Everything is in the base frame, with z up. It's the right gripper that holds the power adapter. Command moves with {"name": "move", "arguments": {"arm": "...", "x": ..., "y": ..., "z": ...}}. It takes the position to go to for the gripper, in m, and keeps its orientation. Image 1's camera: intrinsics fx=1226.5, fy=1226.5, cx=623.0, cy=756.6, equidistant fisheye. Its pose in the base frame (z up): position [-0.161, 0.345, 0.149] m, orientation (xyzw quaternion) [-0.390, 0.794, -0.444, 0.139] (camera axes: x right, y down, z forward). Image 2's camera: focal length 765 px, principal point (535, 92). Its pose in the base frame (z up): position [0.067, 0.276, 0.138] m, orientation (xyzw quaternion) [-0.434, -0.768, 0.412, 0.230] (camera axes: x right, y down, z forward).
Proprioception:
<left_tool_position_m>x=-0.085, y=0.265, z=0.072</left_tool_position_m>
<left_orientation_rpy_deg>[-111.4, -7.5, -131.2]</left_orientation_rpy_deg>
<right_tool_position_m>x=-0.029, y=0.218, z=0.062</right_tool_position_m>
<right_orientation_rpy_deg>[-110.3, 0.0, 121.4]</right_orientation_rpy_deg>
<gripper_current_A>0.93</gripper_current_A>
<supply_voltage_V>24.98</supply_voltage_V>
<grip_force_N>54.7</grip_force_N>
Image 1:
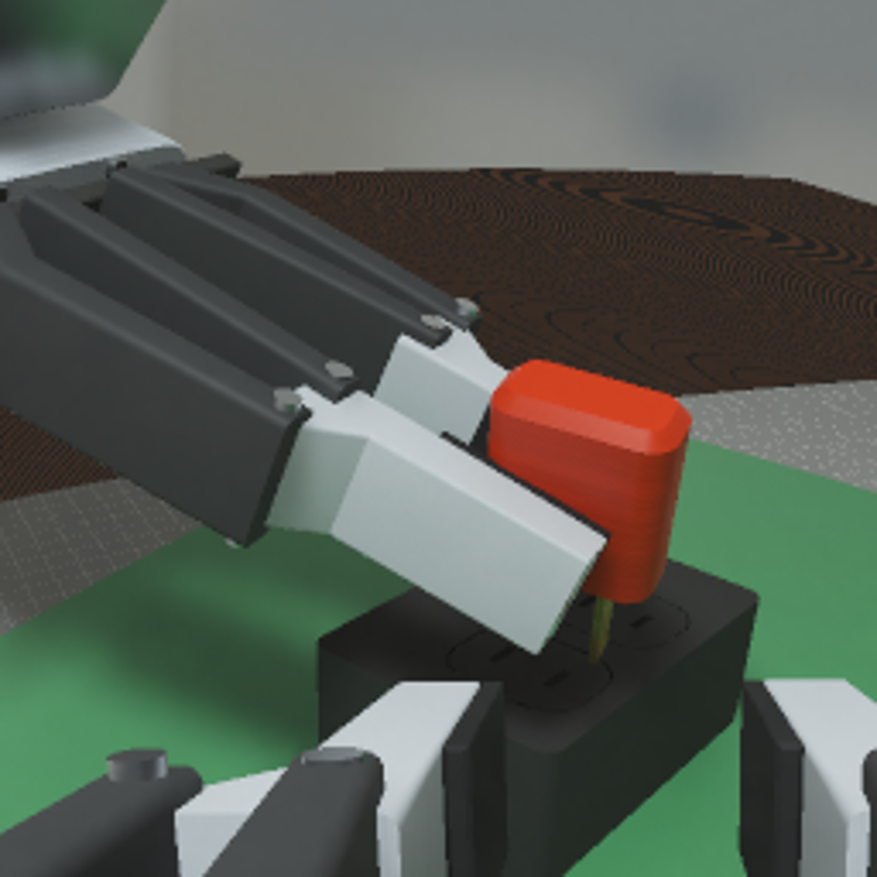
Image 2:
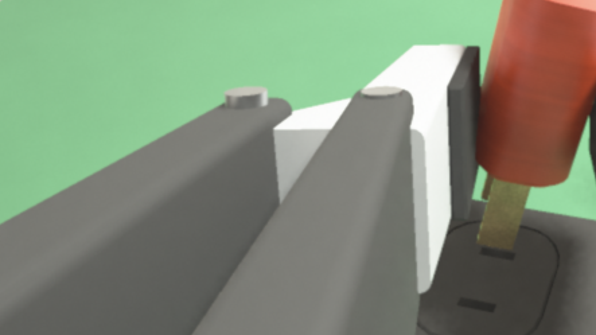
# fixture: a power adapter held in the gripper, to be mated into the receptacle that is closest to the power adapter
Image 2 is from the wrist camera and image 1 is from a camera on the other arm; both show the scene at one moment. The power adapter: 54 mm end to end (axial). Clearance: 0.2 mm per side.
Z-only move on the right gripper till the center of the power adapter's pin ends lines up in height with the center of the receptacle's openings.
{"name": "move", "arguments": {"arm": "right", "x": -0.029, "y": 0.218, "z": 0.054}}
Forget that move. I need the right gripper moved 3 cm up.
{"name": "move", "arguments": {"arm": "right", "x": -0.029, "y": 0.218, "z": 0.092}}
